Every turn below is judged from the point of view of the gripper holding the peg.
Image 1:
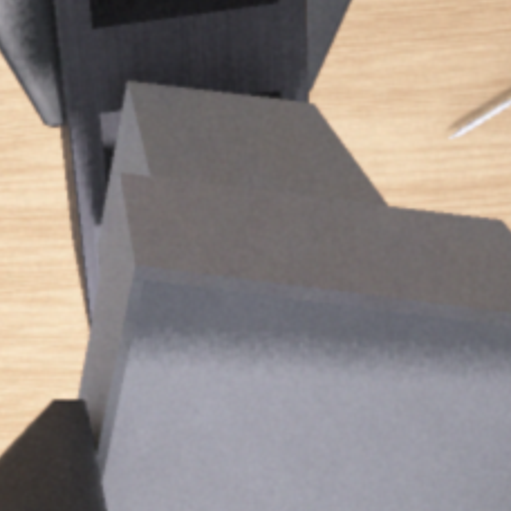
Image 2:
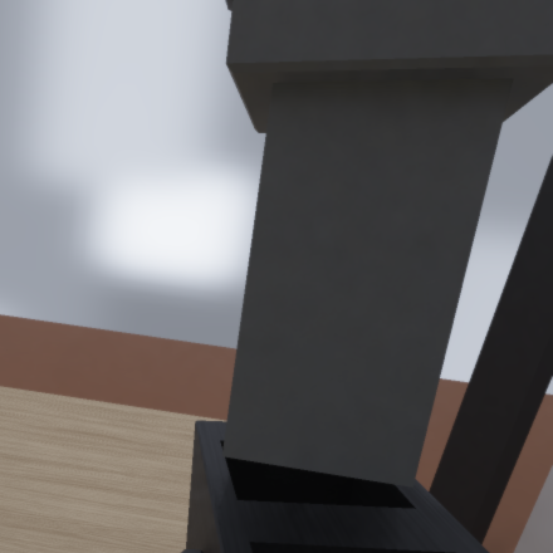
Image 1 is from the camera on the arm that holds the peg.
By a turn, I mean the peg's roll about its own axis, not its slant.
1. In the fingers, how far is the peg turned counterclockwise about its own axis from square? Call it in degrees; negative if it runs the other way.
-6.3
